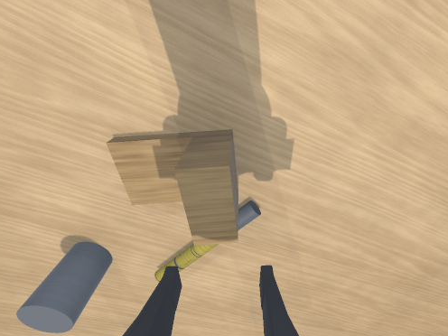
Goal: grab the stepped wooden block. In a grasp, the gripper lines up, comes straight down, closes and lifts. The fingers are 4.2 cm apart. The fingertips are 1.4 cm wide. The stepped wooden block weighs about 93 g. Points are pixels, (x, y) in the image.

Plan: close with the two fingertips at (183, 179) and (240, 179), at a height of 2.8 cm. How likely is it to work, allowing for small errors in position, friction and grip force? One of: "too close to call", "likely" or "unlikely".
likely
